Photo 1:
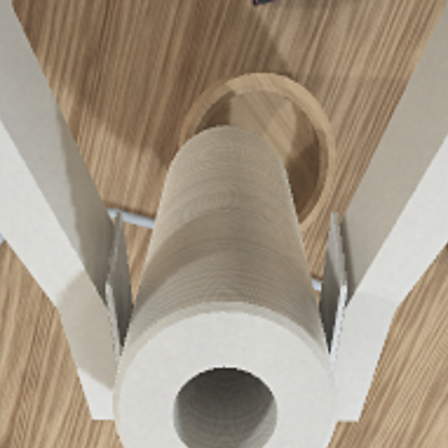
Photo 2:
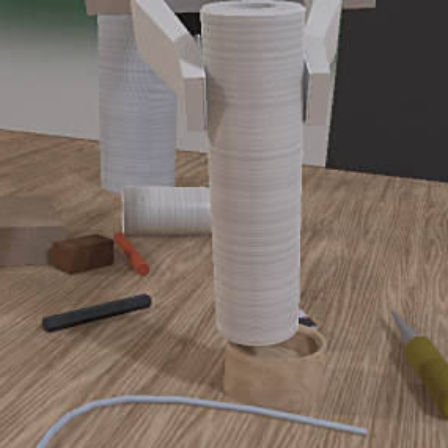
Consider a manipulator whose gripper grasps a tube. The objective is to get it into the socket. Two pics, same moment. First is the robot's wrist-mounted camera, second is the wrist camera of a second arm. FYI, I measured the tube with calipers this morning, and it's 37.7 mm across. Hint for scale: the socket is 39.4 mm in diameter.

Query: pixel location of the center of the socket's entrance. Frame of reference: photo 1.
[258, 166]
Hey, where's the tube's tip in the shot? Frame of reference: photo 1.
[226, 197]
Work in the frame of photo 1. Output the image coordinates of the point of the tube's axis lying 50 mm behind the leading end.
[226, 253]
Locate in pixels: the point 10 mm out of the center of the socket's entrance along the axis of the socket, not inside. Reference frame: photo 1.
[263, 171]
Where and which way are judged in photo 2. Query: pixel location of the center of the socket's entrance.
[276, 339]
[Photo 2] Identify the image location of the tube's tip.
[257, 324]
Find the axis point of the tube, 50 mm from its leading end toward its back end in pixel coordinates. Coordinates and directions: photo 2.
[256, 221]
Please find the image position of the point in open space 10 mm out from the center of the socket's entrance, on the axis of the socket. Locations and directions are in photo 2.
[278, 319]
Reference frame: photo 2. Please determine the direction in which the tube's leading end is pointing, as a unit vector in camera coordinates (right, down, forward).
[0.01, 0.83, 0.55]
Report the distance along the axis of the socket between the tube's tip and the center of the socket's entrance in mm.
10.0 mm
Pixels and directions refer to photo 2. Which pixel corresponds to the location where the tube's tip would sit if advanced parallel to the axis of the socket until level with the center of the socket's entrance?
[256, 344]
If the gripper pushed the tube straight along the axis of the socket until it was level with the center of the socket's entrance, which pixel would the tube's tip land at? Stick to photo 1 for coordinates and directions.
[223, 192]
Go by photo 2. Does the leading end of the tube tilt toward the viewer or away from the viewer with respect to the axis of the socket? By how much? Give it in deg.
away, 7°
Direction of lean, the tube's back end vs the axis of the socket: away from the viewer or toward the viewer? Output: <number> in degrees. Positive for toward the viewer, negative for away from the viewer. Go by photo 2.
7
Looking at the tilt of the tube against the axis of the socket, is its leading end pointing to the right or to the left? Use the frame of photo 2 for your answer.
right
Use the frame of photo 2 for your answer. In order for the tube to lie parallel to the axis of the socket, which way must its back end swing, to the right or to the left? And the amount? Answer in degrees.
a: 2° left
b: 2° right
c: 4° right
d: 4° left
c
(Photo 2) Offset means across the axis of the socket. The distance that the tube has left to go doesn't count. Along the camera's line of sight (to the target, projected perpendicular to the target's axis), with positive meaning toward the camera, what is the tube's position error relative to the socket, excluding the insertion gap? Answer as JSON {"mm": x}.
{"mm": 8.5}
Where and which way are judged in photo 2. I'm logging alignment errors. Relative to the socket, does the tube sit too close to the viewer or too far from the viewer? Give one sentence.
It sits too close to the viewer.
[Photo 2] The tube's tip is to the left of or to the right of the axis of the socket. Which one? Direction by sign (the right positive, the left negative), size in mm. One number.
-9.6
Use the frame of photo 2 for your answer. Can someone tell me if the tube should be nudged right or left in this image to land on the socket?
It should be nudged right.
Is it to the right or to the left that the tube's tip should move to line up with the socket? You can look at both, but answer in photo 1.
right
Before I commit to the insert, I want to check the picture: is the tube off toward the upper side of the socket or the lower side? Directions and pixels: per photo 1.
It's off toward the lower side in the picture.
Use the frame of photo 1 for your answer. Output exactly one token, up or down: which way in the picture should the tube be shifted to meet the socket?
up
